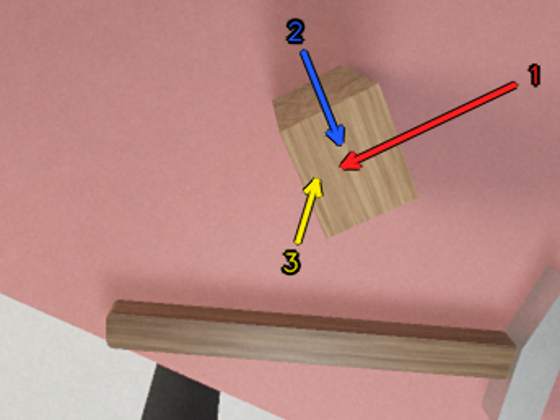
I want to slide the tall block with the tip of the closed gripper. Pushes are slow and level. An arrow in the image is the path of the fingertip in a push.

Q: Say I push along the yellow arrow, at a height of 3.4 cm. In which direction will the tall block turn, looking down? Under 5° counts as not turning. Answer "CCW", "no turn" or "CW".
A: no turn

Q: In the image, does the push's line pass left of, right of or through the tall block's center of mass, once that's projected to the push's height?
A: Through it

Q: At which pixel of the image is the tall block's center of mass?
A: (334, 141)

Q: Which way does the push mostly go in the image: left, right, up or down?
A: up

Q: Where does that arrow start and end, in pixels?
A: From (297, 241) to (316, 180)
